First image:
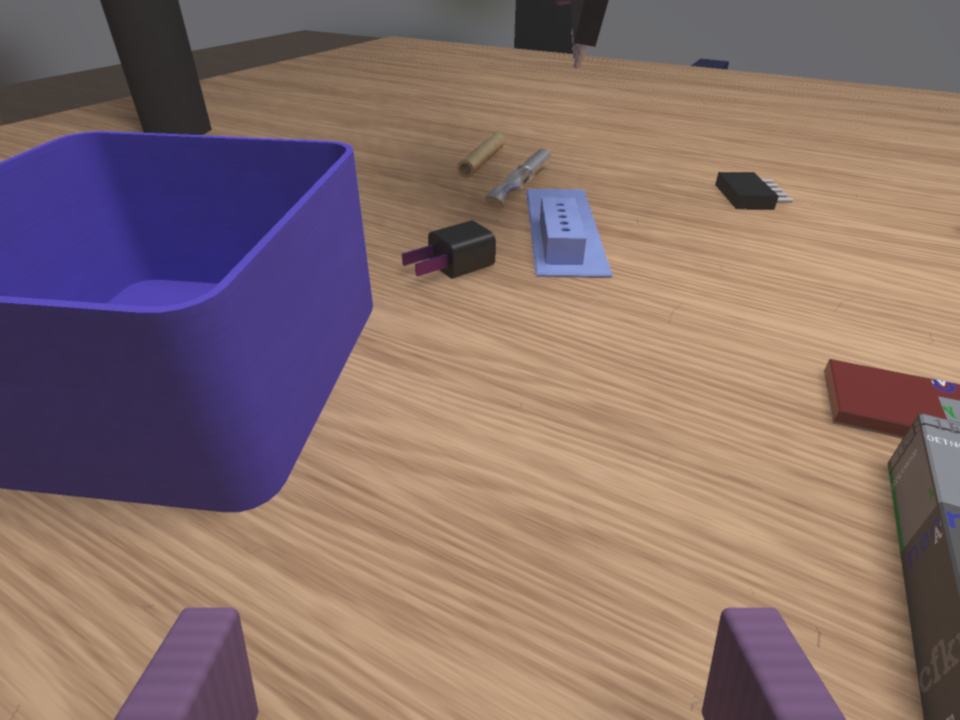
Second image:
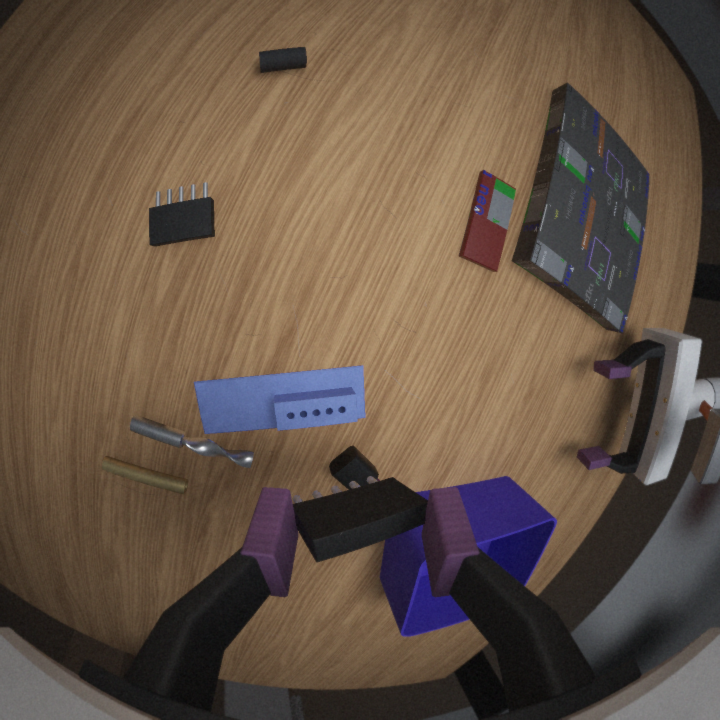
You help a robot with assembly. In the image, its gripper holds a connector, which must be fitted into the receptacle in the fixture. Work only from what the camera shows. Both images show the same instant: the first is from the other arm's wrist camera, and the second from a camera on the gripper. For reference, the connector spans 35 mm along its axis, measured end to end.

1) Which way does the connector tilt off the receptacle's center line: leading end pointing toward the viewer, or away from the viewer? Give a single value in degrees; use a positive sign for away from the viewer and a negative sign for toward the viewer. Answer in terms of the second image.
7

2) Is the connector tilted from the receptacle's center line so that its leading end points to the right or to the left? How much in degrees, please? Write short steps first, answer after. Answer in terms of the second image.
Leading end at [334, 489]
30 mm back along its center line: [369, 525]
If it were straight, that would be at [348, 541]
The difference has a component of 24.5 px to the right
At about 3.08 px/mm, that's 24.5 / 3.08 = 8.0 mm
Its tail end leans asin(8.0 / 30) = 15° that way, so its leading end points to the left
Final answer: Left, 15 degrees

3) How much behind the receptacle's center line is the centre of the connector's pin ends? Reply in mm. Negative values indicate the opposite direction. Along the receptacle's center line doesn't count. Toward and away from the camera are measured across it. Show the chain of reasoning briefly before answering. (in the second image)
The second image: leading end at [334, 489], receptacle at [316, 413]
The first image: leading end at [575, 50], receptacle at [562, 216]
Let g be the gap along the axis, d the offset away from the second image's camera, and s the offset to the right in the second image
s ≈ -0.2 mm
In the second image it looks 31.7 mm out along the axis: 0.4 g + 0.92 d = 31.7
In the first image it looks 70.7 mm out along the axis: 0.92 g - 0.1 d - 0.38 s = 70.7
Solving: g = 76.9 mm, d = 1.0 mm
Final answer: 1.0

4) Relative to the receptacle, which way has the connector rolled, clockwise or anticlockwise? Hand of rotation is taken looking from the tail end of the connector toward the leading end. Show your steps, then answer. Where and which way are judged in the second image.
Across its leading end, its midline runs from [292, 499] to [373, 478]
Matched to the receptacle, that would run from [293, 500] to [373, 477]
So it's rolled about 2° clockwise
Final answer: Clockwise
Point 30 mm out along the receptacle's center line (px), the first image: [568, 157]
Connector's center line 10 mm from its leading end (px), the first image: [581, 25]
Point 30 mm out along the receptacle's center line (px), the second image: [321, 435]
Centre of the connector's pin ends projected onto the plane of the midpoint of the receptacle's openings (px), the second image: [316, 415]
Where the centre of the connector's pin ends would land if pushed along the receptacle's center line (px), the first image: [559, 216]
